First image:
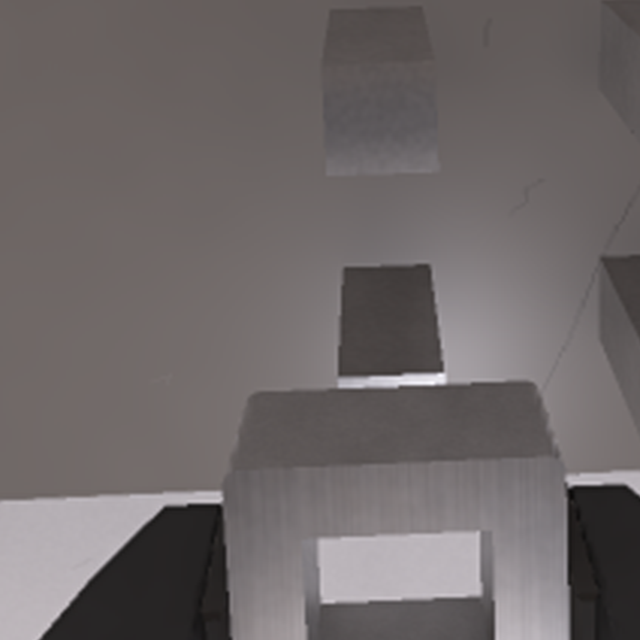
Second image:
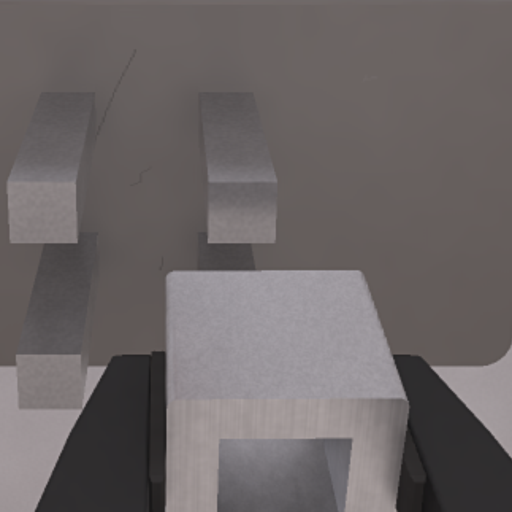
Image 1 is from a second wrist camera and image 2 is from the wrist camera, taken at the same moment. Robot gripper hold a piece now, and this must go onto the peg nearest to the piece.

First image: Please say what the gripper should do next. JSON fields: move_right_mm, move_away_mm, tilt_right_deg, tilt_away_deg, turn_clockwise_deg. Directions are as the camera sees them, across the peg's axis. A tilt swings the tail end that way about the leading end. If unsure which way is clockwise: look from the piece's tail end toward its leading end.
{"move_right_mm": -0.1, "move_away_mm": 2.5, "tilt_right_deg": 0, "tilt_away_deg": 6, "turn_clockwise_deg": 0}
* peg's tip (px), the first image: x=393, y=425
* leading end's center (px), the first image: x=398, y=524
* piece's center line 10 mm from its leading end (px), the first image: x=399, y=583
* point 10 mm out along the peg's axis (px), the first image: x=395, y=476
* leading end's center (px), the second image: x=260, y=346
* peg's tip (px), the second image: x=242, y=213
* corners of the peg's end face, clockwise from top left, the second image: x=208, y=182, x=277, y=182, x=275, y=243, x=207, y=243
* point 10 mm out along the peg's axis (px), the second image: x=250, y=257
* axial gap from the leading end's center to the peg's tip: 22.6 mm
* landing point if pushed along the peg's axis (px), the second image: x=241, y=228
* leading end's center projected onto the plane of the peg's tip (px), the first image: x=393, y=400
